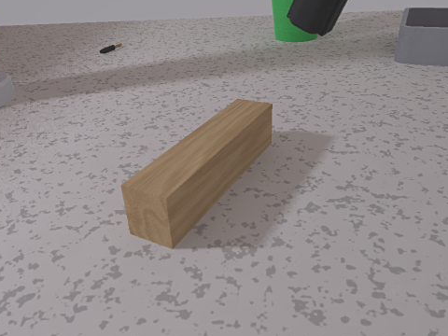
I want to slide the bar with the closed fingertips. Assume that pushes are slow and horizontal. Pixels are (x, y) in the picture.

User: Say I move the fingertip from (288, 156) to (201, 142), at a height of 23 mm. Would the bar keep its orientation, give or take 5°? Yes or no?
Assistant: No
